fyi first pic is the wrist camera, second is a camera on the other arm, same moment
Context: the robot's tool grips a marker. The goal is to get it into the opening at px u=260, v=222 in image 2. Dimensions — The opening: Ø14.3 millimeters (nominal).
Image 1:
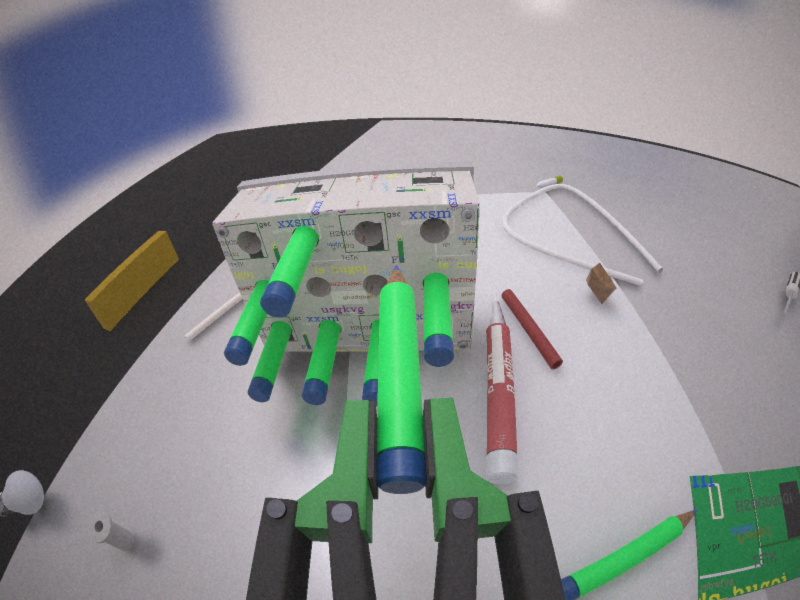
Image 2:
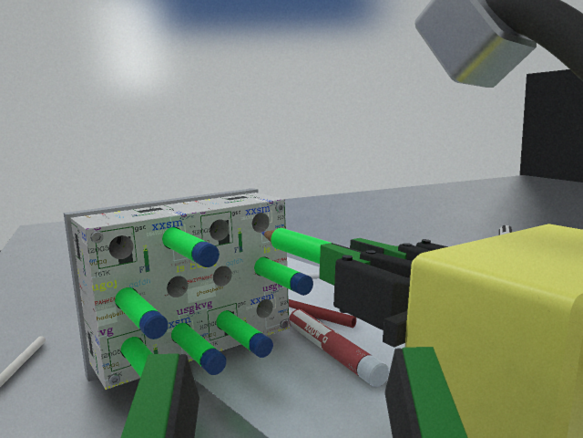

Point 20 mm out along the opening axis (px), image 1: [436, 254]

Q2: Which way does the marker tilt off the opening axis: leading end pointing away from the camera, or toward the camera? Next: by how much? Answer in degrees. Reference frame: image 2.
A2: 3.9 deg toward

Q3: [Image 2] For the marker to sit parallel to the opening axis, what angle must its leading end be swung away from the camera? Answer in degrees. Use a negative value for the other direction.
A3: +3.9
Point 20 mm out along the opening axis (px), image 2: [276, 227]
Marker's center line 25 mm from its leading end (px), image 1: [397, 307]
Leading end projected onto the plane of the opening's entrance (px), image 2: [239, 225]

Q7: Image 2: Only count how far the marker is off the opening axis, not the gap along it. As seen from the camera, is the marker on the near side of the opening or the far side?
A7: near
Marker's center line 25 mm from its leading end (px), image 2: [286, 240]
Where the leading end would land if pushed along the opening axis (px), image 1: [399, 230]
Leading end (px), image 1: [396, 266]
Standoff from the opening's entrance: 29.6 mm
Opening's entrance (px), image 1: [434, 230]
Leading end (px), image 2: [262, 232]

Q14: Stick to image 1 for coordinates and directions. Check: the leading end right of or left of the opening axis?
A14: Left

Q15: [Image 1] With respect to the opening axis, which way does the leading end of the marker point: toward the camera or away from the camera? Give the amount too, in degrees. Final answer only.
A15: 1.0 deg toward
